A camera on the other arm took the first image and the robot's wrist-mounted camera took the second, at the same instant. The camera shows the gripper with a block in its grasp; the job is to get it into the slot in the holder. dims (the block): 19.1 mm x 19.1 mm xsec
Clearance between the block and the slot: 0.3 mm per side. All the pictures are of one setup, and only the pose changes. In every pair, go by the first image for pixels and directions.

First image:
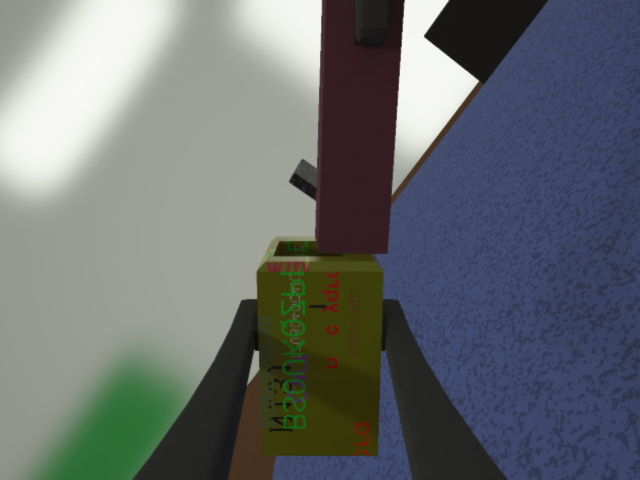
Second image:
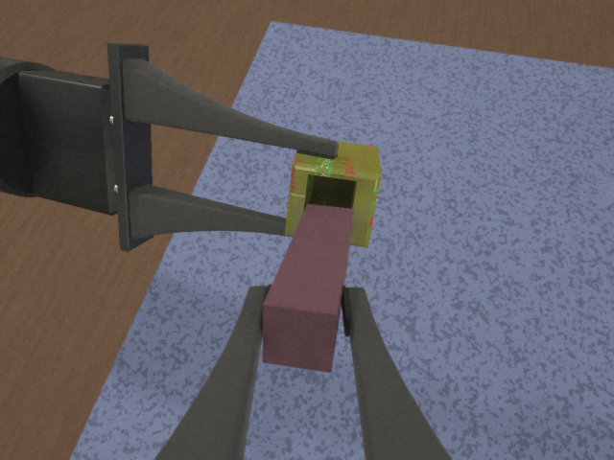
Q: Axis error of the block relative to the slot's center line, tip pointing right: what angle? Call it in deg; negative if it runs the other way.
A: -2
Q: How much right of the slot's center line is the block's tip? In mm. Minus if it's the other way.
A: 11.3
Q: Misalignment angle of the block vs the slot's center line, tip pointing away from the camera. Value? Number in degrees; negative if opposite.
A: 2
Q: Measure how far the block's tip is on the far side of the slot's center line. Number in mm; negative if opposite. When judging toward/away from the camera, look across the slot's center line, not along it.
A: 1.6
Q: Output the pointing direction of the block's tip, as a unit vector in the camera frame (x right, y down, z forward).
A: [-0.03, 0.97, 0.24]

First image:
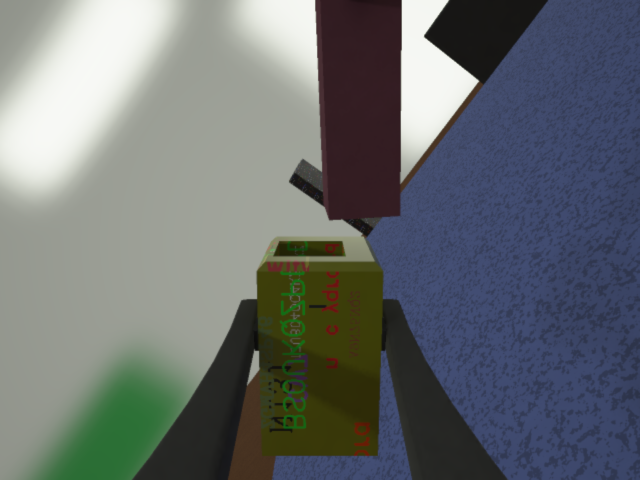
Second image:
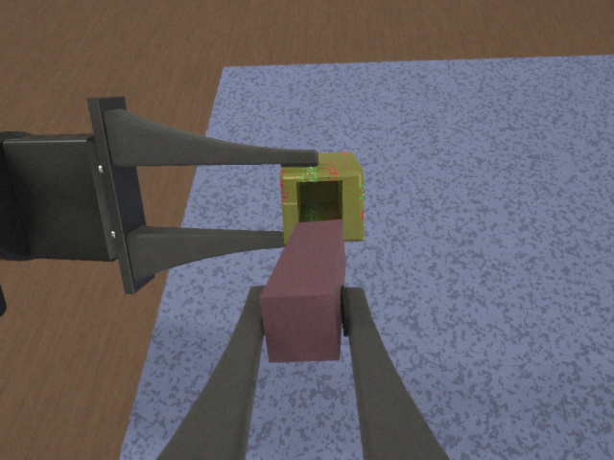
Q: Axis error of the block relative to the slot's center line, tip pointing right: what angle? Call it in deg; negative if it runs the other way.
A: 2
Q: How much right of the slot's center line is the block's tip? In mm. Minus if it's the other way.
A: 14.1
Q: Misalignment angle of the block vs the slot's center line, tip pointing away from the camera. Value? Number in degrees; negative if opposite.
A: 6
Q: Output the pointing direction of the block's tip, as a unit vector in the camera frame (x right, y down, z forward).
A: [0.04, 0.95, 0.30]
